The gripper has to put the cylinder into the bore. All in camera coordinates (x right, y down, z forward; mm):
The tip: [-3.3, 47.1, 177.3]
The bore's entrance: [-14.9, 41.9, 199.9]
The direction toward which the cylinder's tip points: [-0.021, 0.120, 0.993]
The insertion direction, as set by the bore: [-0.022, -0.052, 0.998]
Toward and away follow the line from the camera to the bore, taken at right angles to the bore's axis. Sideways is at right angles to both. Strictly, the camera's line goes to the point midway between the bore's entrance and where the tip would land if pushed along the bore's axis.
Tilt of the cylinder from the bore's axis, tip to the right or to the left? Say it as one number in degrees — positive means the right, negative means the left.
+1.0

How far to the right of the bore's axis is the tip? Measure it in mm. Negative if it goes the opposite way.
+11.4

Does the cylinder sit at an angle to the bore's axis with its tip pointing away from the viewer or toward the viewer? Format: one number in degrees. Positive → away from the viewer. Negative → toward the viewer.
+9.8

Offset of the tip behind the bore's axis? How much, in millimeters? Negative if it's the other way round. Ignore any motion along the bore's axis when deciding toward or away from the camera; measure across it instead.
+2.9
